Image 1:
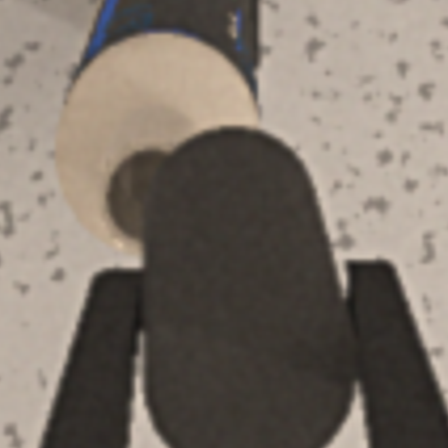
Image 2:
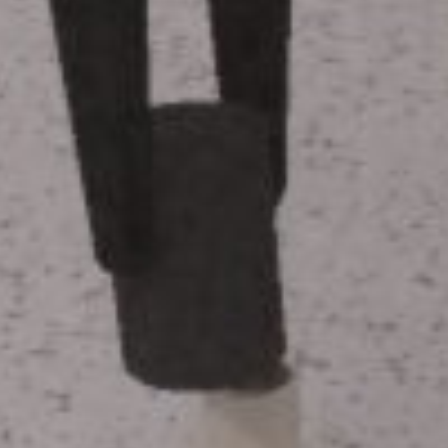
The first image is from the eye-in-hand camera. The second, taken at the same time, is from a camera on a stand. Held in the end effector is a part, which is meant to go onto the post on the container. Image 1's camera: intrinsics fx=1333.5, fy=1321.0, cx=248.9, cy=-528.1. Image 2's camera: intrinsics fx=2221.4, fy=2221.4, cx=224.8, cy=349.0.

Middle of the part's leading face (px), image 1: [230, 214]
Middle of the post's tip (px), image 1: [151, 195]
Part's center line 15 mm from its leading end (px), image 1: [242, 302]
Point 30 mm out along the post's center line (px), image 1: [129, 350]
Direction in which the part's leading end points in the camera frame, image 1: [-0.08, 0.07, 0.99]
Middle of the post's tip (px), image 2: [250, 373]
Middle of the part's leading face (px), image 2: [204, 356]
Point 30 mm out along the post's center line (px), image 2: [255, 101]
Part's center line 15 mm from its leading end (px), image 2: [190, 219]
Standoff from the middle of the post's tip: 5 mm
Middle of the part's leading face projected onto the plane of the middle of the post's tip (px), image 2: [204, 399]
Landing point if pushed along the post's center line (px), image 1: [230, 194]

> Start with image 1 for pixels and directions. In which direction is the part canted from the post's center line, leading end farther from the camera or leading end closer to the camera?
Closer

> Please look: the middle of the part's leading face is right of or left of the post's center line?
Right

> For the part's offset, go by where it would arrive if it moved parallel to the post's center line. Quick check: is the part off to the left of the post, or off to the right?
It's off to the right.

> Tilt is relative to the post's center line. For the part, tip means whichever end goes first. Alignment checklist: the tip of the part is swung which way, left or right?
left

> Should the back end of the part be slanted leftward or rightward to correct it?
It should be slanted leftward.
